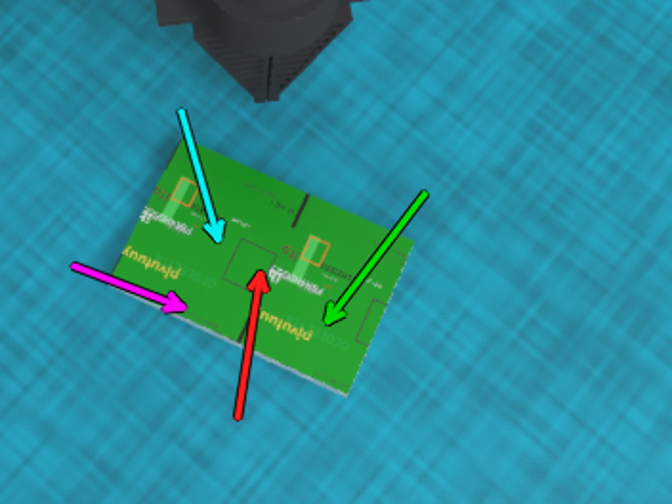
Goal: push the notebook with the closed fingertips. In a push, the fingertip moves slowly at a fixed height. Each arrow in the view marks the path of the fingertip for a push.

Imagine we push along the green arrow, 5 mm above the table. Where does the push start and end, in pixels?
From (424, 193) to (327, 321)

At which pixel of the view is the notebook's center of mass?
(261, 263)

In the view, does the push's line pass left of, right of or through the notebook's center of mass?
Right of it

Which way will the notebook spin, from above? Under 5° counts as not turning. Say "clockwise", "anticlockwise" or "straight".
clockwise
